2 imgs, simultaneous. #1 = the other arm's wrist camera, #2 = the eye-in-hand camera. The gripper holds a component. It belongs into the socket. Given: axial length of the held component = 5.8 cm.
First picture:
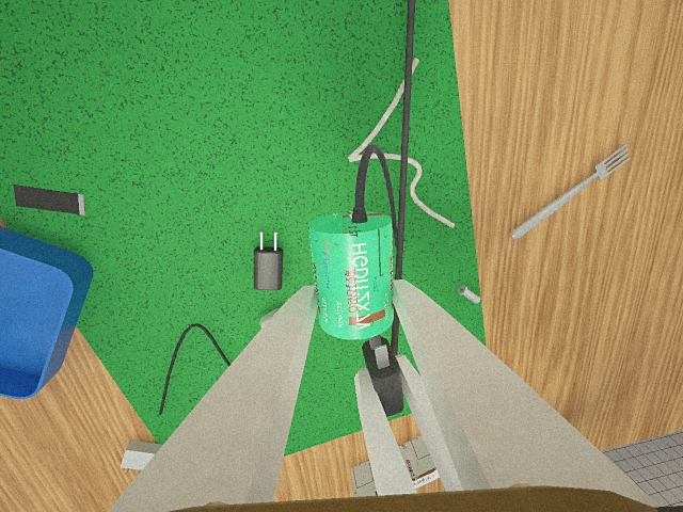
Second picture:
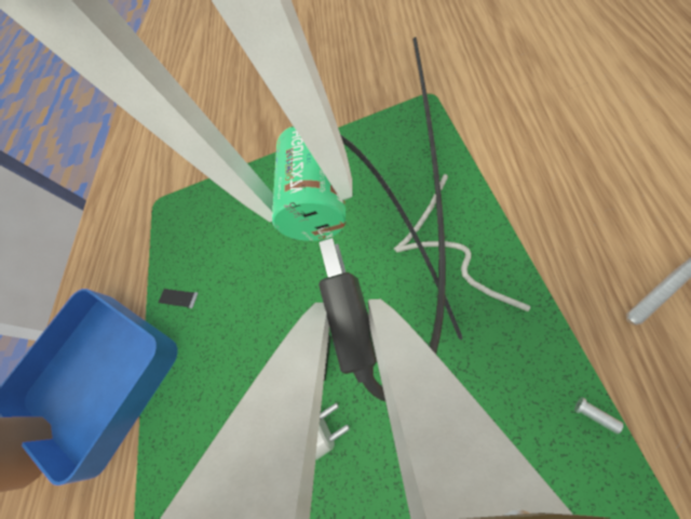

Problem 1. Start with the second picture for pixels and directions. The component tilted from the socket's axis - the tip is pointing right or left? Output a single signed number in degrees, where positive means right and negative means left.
-13
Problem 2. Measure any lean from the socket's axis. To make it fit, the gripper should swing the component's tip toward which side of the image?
Right
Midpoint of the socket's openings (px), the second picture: (316, 220)
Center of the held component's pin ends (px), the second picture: (329, 242)
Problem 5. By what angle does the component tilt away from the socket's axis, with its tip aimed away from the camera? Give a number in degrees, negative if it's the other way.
-13
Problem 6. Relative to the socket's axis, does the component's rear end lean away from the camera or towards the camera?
Away
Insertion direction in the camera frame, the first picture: [-0.06, -0.94, -0.35]
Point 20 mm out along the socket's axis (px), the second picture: (316, 256)
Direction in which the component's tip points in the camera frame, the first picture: [-0.16, -0.78, -0.61]
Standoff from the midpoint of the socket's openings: 12.7 mm
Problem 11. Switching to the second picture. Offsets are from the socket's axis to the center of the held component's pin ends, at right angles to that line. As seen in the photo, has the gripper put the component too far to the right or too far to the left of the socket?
It has put it too far to the right.
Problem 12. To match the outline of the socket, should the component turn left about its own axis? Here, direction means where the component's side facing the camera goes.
Yes
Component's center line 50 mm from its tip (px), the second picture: (357, 347)
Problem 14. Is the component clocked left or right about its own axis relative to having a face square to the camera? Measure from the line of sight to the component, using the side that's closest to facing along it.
Left
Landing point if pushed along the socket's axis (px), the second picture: (328, 220)
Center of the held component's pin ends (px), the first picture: (376, 336)
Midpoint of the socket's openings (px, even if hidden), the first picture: (365, 319)
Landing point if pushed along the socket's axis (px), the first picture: (375, 315)
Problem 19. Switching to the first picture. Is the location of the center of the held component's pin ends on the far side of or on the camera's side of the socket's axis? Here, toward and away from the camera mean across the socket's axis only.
Far side
